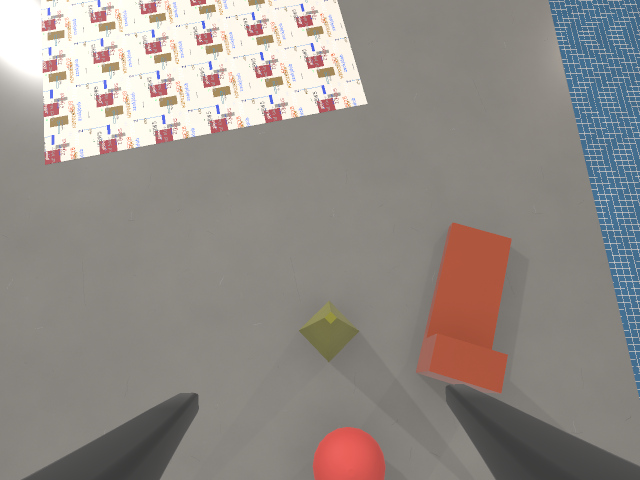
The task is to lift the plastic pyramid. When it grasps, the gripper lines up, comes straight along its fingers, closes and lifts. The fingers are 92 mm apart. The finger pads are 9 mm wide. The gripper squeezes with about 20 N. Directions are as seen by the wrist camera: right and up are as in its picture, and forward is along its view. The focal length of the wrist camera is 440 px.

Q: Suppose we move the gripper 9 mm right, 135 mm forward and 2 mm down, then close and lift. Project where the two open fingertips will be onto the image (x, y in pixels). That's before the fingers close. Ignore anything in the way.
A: [266, 332] and [402, 328]

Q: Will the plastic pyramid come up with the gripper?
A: No.
